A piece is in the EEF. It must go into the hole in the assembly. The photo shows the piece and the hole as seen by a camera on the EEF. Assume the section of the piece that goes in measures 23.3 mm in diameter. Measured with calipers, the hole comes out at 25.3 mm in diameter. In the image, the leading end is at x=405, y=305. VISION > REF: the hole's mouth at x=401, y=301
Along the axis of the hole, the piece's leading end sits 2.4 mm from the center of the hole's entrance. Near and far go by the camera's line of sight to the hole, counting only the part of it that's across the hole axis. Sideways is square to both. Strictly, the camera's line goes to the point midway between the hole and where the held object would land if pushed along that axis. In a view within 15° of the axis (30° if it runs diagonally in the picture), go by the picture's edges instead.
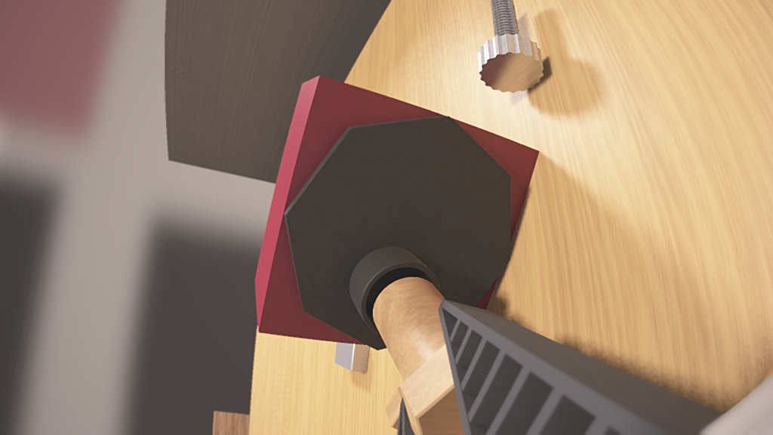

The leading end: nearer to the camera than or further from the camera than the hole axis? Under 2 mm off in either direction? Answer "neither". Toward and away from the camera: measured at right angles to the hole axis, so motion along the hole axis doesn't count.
neither

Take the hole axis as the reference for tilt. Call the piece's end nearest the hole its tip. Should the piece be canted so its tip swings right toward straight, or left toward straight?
Left

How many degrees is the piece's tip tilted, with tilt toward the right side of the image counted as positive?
3°
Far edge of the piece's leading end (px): x=419, y=323
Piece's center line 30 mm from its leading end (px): x=439, y=358
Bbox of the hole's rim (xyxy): [366, 267, 435, 333]
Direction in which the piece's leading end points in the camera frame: [-0.28, -0.31, 0.91]
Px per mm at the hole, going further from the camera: 2.4
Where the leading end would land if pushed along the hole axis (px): x=402, y=302
